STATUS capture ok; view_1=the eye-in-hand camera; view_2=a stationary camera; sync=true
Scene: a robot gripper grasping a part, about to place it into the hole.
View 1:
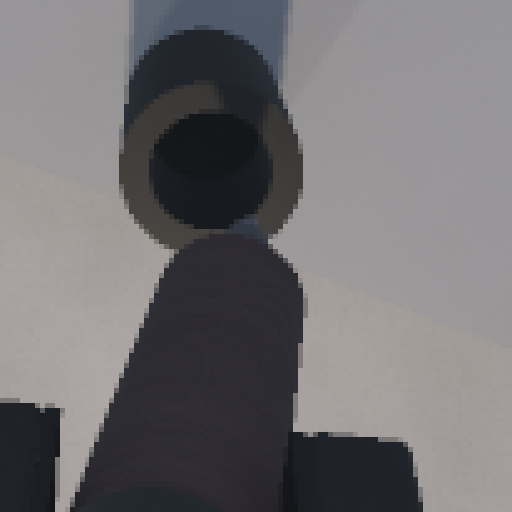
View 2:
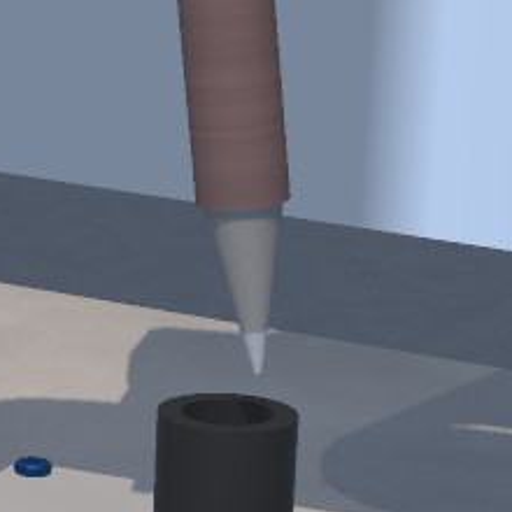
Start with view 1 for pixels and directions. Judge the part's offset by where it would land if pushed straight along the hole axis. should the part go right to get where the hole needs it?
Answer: no
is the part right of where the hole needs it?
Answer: yes
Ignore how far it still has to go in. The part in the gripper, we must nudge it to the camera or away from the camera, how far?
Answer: To the camera, 5 mm.
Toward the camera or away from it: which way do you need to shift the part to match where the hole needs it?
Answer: Toward
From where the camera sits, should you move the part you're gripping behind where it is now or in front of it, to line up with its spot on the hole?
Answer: In front
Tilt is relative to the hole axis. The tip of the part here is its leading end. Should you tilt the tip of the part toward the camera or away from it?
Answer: toward
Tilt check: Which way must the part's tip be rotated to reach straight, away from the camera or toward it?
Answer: The tip must be rotated 1.6° toward the camera.
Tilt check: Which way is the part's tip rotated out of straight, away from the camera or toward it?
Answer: The tip is rotated 1.6° away from the camera.
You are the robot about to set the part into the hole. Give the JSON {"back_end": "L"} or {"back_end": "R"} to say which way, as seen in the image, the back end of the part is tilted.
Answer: {"back_end": "L"}
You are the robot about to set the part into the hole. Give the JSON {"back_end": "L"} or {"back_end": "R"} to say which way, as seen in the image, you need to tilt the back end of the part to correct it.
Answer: {"back_end": "R"}
